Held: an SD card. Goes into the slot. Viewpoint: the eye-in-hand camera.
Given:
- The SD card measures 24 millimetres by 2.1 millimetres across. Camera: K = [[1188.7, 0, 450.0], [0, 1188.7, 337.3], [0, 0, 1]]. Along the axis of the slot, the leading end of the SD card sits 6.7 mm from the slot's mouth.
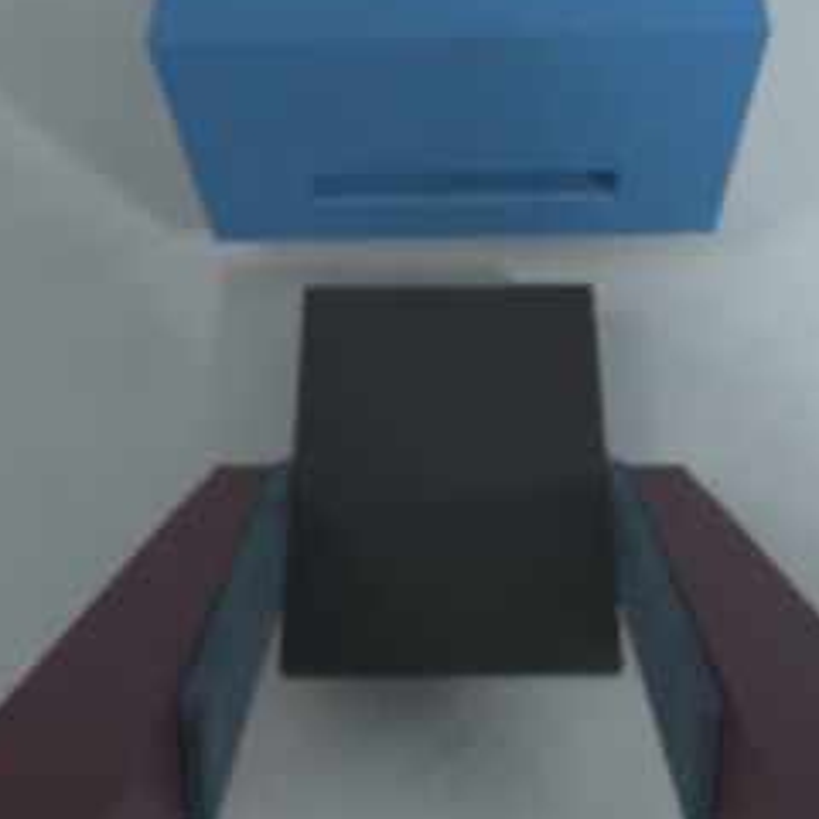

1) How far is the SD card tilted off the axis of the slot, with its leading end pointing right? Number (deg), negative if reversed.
0

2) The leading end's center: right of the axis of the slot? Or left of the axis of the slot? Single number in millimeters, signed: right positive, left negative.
-1

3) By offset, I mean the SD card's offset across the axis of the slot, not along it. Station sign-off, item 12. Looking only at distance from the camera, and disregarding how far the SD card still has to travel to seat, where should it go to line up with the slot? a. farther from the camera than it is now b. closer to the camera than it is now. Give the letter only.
b

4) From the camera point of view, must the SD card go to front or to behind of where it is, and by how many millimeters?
To front, 5 mm

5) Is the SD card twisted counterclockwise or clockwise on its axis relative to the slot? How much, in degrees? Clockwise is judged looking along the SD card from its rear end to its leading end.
Clockwise, 2°

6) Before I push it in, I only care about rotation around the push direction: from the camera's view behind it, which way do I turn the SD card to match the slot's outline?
Counterclockwise

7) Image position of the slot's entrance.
(461, 188)

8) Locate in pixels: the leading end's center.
(448, 290)

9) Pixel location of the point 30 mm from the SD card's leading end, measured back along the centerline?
(451, 646)

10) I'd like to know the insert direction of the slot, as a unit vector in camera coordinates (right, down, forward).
[0.00, -0.86, 0.51]

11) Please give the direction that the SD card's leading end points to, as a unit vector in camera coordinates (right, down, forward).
[-0.01, -0.86, 0.51]

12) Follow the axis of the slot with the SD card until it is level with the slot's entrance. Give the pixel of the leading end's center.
(448, 224)

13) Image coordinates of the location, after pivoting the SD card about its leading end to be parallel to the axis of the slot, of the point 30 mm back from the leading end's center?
(448, 646)

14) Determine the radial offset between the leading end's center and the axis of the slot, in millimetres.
5 mm
